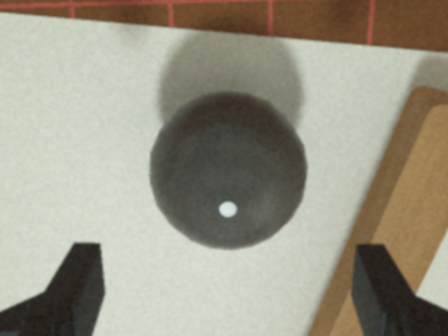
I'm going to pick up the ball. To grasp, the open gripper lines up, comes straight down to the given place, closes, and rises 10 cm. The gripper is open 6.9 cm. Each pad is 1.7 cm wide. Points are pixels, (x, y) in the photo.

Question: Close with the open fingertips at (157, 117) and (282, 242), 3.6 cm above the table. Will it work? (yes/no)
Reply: yes
